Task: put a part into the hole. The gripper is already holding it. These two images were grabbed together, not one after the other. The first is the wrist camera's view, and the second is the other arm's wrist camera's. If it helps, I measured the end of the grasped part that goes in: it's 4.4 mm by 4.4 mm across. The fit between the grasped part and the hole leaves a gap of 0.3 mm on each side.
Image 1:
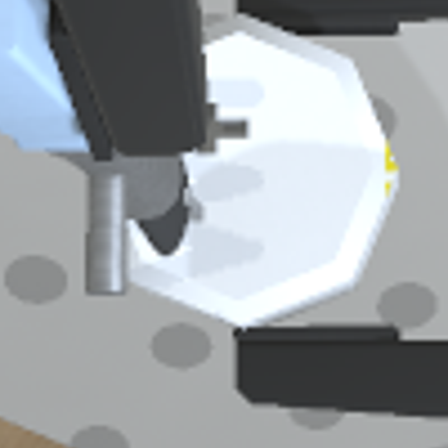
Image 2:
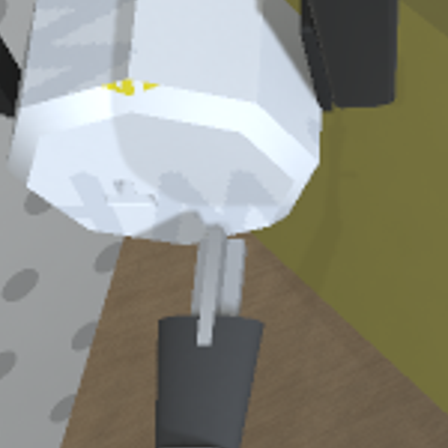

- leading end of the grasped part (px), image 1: x=181, y=215
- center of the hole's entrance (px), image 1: x=221, y=127
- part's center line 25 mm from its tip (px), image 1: x=135, y=170
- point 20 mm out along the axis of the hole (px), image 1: x=202, y=93
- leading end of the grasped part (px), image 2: x=220, y=236
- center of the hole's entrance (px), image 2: x=126, y=193
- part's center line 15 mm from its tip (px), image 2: x=204, y=383
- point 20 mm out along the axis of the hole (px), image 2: x=105, y=387
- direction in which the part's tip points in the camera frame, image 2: [0.02, -0.90, 0.43]
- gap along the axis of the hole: 3 mm
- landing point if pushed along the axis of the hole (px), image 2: x=222, y=208
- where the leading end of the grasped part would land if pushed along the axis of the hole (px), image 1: x=184, y=219
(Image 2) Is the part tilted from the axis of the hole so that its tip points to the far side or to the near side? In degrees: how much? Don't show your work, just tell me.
near side, 3.4 degrees
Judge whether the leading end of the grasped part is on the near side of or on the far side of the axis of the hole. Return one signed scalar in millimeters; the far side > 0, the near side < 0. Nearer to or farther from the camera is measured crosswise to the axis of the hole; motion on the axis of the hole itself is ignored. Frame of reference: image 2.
1
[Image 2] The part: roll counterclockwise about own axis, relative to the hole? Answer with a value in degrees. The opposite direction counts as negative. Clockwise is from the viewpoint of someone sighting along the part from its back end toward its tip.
0.0
